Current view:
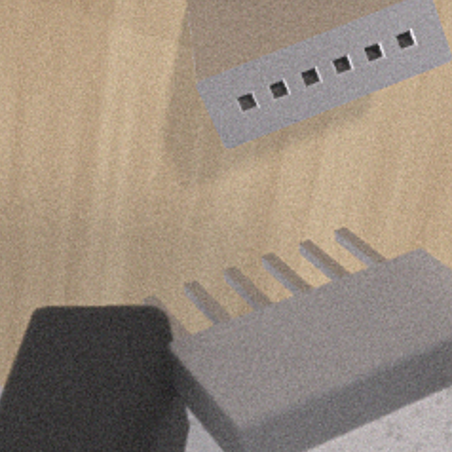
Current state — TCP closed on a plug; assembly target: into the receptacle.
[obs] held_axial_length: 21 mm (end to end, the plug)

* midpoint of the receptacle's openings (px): (326, 71)
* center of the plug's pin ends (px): (249, 266)
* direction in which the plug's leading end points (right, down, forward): [-0.56, -0.41, 0.72]
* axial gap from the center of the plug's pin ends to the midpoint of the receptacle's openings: 29 mm
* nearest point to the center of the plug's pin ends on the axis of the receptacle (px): (373, 196)
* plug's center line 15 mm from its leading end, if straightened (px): (265, 368)
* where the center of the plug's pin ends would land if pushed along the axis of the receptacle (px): (227, 128)

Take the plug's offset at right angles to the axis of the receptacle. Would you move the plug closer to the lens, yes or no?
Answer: Yes

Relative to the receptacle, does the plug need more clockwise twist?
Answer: No.

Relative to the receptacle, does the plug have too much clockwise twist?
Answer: Yes.

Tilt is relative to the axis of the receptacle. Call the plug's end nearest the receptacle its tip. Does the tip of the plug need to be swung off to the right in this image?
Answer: Yes.

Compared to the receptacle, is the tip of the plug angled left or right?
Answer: Left.
